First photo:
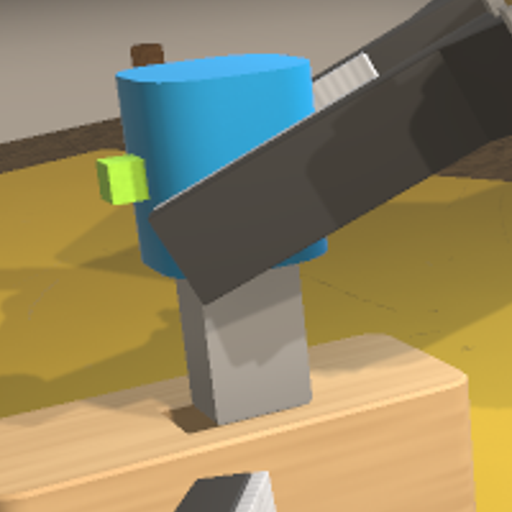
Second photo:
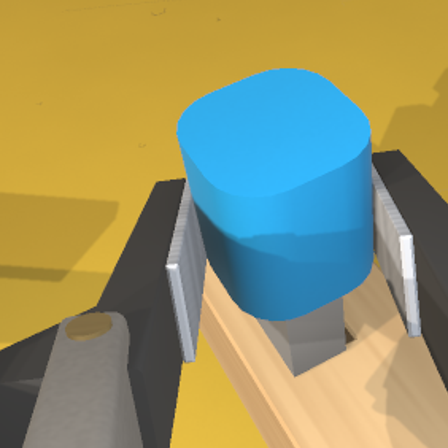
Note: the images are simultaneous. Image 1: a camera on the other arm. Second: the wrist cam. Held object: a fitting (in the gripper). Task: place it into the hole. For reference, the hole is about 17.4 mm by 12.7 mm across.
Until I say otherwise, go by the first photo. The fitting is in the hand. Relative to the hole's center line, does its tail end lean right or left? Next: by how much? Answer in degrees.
0°
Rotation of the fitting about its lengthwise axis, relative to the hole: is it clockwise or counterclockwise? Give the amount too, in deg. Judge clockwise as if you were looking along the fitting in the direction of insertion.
0°
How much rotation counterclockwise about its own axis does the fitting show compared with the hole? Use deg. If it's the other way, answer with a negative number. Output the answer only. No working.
0
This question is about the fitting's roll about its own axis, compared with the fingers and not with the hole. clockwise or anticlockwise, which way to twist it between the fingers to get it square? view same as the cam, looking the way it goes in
clockwise
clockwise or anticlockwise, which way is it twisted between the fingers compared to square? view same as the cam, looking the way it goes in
anticlockwise
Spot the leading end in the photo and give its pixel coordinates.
(252, 405)
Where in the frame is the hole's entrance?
(229, 407)
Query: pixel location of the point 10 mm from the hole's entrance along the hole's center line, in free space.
(221, 344)
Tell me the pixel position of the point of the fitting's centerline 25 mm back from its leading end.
(233, 243)
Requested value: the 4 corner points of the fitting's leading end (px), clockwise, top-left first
(195, 407), (282, 385), (309, 403), (219, 425)
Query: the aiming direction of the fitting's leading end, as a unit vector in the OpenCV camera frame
[0.07, 0.93, 0.35]
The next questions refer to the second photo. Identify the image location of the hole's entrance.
(299, 318)
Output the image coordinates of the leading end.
(298, 334)
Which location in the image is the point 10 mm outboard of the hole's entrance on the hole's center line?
(295, 285)
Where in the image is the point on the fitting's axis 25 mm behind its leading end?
(286, 244)
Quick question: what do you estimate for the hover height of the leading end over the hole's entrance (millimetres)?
0.2
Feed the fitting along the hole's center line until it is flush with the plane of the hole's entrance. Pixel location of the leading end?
(298, 335)
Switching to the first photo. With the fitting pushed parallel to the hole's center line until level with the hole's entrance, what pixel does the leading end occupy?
(252, 406)
